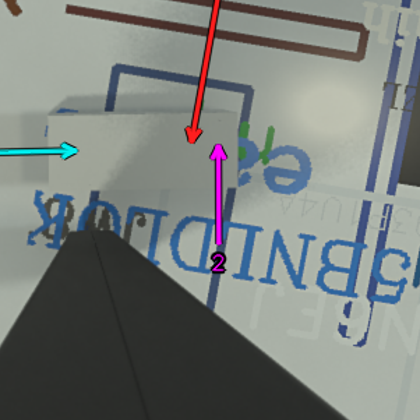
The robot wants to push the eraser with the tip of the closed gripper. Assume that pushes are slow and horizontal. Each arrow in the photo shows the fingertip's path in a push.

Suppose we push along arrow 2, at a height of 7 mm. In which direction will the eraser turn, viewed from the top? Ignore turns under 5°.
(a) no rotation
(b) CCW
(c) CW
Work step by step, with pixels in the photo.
The push goes from [218, 243] to [218, 146].
In the photo, it goes mostly up.
The center of mass is at [139, 148].
The push's line passes right of the center of mass.
Pushing up, right of the center of mass, turns it counterclockwise.
Answer: b
